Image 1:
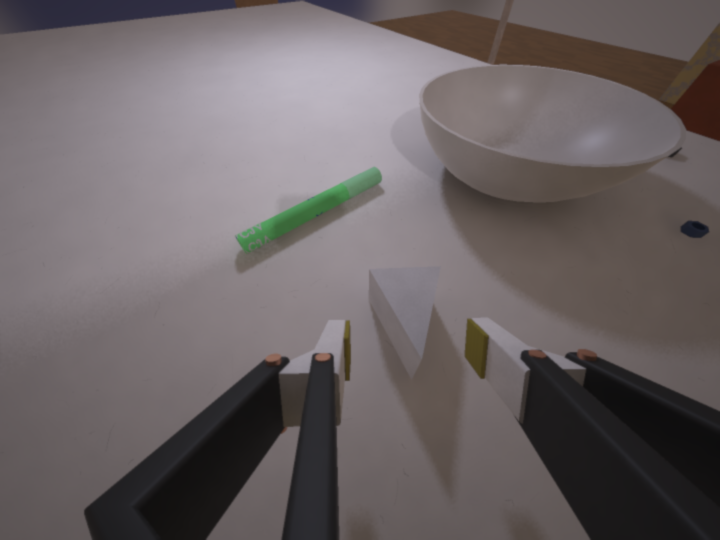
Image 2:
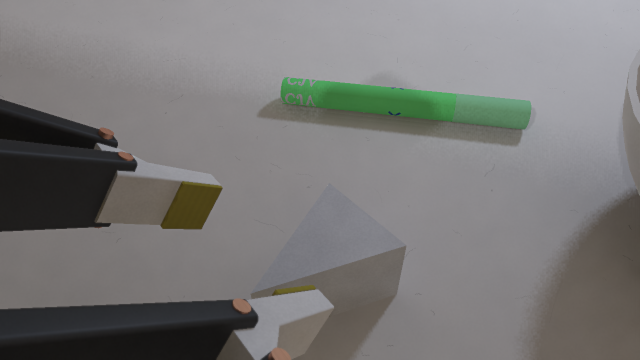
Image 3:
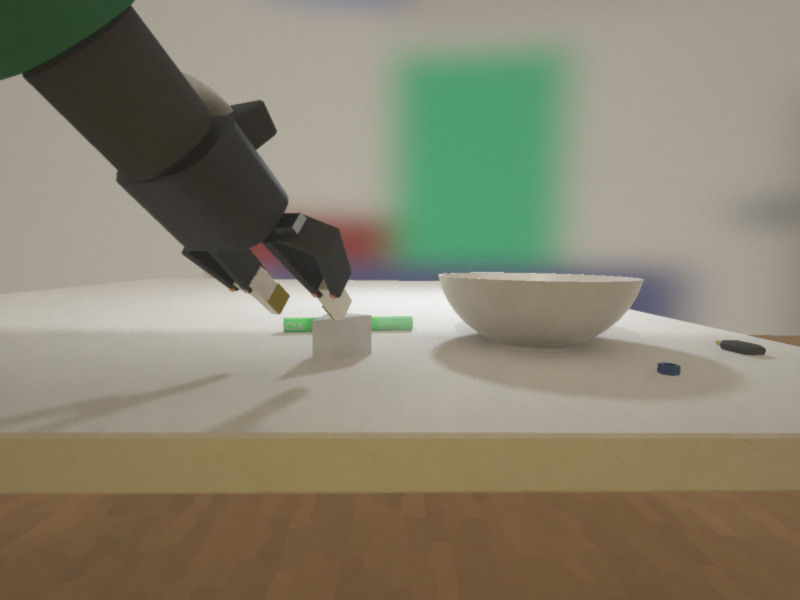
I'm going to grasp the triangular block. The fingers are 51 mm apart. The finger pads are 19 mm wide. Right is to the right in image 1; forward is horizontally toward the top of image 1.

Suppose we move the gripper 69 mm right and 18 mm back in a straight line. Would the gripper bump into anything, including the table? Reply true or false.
false
